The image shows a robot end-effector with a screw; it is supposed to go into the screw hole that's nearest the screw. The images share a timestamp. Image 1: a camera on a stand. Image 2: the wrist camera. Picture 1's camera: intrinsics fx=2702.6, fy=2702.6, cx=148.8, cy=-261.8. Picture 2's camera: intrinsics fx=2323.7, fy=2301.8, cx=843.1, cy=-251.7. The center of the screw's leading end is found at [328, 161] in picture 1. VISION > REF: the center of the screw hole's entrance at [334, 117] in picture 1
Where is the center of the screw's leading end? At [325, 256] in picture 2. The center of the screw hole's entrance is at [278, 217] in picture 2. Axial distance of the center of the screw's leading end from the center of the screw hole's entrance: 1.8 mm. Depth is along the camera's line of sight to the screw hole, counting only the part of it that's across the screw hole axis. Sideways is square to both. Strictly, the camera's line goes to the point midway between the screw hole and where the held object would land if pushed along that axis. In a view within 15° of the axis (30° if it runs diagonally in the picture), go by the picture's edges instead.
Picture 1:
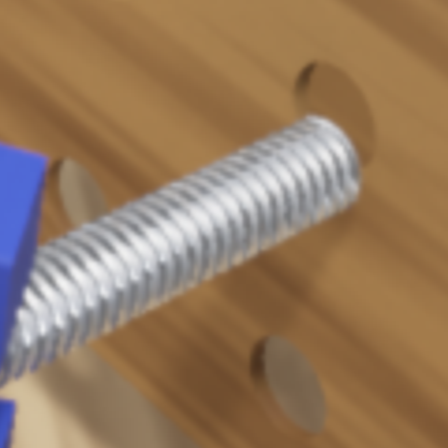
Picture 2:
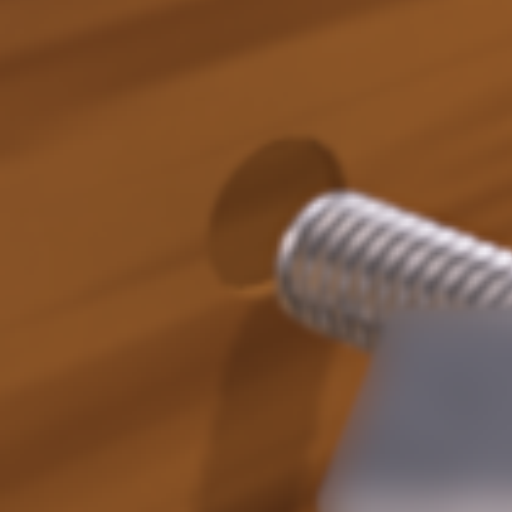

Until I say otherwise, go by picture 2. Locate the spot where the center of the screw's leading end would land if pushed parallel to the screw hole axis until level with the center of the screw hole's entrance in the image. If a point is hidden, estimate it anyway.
[305, 246]
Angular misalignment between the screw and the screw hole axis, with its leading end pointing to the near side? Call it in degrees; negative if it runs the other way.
1
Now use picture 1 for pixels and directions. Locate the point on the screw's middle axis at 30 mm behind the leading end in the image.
[46, 303]
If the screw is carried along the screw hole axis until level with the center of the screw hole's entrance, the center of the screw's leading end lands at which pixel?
[344, 154]
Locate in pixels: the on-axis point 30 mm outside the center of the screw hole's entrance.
[41, 249]
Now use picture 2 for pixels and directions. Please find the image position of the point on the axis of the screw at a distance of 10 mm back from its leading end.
[445, 307]
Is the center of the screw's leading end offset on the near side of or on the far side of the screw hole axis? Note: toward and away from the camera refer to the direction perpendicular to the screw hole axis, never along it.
far side
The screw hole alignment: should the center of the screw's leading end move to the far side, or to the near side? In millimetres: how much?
near side, 3 mm
